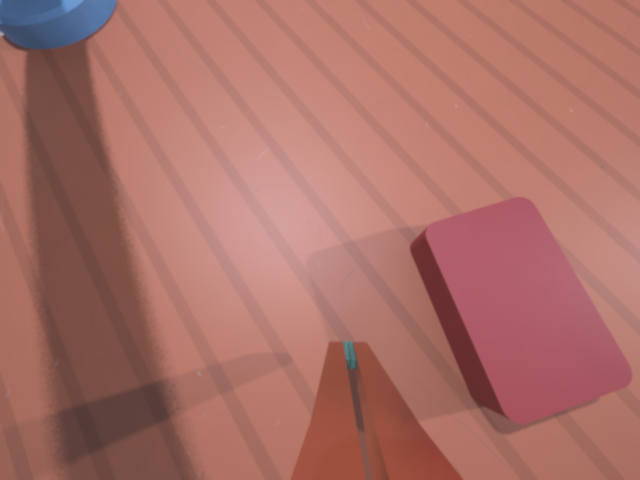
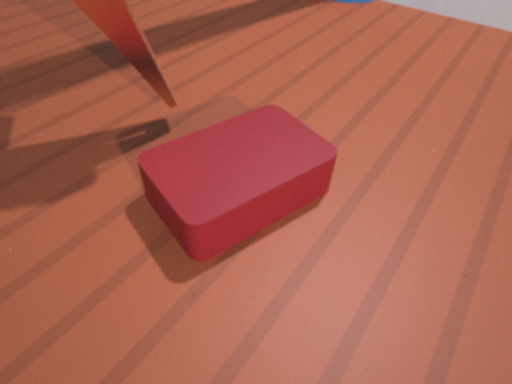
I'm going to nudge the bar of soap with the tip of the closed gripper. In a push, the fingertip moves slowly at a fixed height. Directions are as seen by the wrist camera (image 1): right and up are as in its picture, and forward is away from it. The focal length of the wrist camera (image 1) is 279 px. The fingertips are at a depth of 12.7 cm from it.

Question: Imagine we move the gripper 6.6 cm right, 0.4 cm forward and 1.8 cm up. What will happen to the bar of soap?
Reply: It slides along with almost no turn.
